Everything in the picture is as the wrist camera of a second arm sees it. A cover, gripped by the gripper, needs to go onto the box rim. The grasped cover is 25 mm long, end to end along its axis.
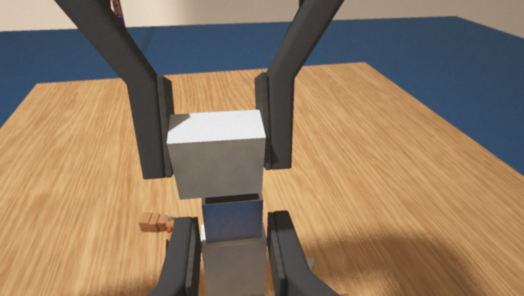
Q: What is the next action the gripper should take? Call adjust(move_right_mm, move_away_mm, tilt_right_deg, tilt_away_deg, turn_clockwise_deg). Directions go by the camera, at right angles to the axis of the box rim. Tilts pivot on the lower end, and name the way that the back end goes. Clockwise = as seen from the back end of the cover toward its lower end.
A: adjust(3.8, 0.8, 0, 7, 0)

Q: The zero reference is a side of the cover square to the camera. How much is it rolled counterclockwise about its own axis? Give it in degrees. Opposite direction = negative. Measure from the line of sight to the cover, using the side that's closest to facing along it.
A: 0
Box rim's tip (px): (232, 194)
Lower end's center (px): (220, 181)
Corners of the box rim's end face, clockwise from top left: (201, 189), (260, 184), (263, 200), (201, 205)
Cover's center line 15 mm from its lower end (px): (218, 150)
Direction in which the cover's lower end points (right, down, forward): [-0.04, 0.74, 0.68]

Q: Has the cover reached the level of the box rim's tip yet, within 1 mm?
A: No
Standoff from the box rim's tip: 7.4 mm
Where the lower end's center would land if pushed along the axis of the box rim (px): (221, 197)
